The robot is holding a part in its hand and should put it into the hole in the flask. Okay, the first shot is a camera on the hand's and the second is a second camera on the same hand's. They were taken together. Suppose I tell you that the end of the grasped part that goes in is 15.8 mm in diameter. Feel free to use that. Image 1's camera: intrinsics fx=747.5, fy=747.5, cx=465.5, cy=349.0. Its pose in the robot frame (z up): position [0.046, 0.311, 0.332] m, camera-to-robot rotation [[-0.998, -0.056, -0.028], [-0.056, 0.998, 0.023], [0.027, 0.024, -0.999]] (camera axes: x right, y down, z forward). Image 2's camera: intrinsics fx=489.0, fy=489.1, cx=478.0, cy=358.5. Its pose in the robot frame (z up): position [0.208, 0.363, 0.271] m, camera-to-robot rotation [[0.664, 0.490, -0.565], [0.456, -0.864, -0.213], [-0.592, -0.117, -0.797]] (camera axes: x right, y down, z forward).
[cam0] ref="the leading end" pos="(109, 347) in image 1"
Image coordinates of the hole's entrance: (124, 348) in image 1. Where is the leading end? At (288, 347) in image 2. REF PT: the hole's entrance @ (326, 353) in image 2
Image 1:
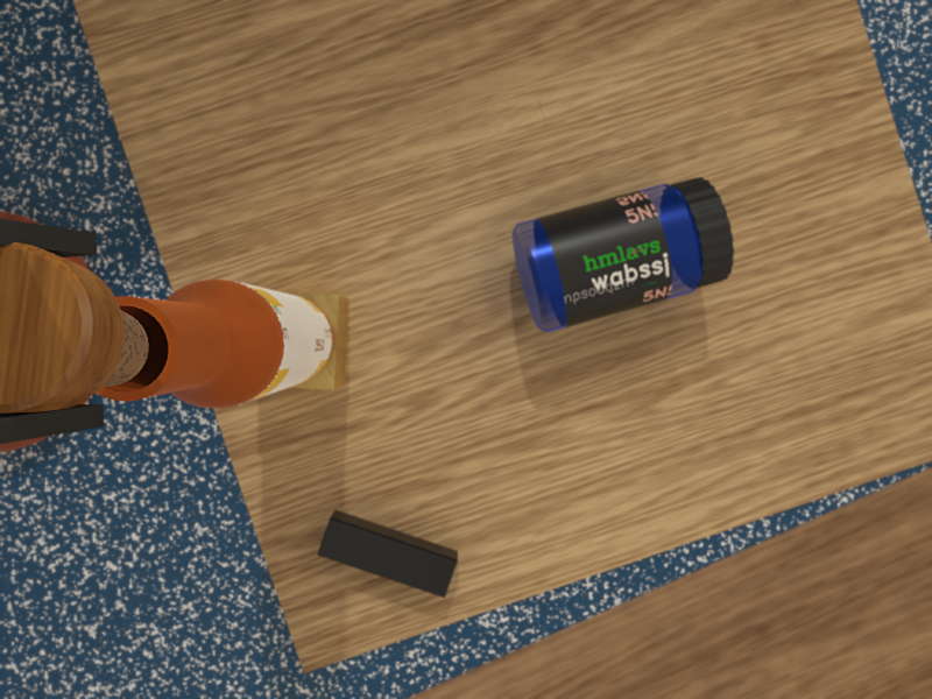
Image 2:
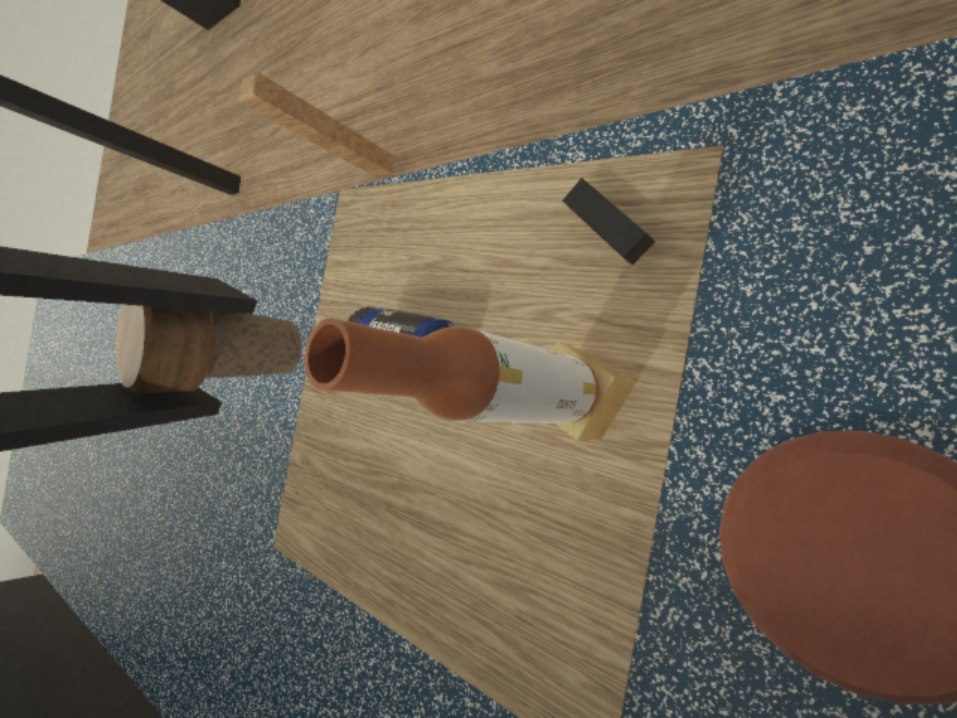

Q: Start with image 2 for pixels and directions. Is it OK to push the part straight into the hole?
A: Not yet. Swing the part's rear end 5° toward the top of the picture and 4° toward the viewer, pivoting on its leading end. Move the part 2 mm toward the viewer. Then slide it straight in.
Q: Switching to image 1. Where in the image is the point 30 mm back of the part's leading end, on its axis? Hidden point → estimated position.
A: (16, 329)
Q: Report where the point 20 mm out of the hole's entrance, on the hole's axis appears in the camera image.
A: (70, 351)
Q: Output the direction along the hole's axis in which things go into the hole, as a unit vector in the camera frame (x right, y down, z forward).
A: [-0.03, -0.02, 1.00]
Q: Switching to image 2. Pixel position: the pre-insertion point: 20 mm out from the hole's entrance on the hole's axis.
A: (254, 343)
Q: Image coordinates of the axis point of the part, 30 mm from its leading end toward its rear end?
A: (151, 339)
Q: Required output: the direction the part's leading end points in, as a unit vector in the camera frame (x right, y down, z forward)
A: [0.66, 0.04, 0.75]
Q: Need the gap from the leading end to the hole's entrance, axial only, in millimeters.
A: 10 mm
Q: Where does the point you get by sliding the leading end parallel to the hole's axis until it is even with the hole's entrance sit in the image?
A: (322, 352)
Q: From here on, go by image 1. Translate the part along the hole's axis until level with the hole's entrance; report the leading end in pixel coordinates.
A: (134, 346)
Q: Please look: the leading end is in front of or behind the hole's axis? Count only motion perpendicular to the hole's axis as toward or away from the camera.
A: In front
